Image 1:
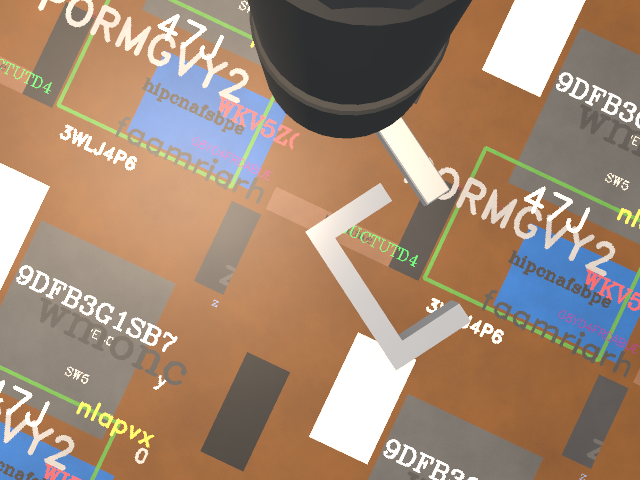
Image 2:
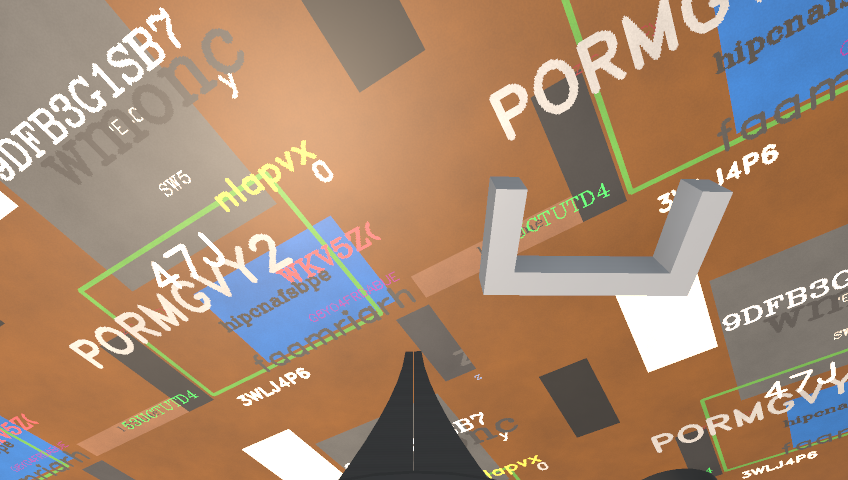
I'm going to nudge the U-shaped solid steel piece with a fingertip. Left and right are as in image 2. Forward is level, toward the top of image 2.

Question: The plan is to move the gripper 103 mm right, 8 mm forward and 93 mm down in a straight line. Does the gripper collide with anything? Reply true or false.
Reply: false
